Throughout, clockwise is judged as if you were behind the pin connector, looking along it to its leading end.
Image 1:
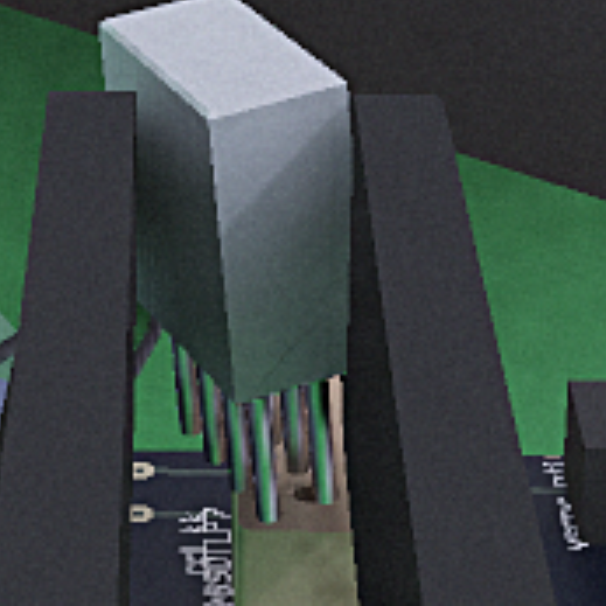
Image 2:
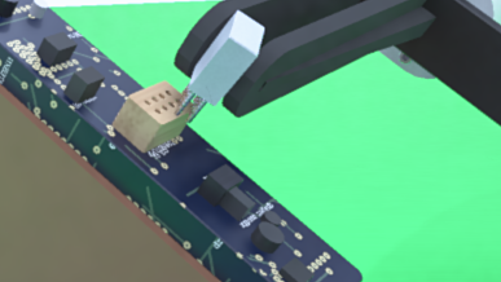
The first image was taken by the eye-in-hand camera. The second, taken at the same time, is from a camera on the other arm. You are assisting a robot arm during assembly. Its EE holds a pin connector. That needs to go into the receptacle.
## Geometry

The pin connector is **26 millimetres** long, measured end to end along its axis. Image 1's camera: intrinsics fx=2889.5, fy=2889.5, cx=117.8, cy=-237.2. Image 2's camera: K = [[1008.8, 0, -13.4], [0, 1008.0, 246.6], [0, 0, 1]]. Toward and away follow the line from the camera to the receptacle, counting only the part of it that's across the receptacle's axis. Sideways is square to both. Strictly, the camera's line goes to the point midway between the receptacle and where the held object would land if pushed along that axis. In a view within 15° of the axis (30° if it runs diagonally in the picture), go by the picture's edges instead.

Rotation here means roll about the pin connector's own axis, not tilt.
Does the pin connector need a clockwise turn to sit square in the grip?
yes
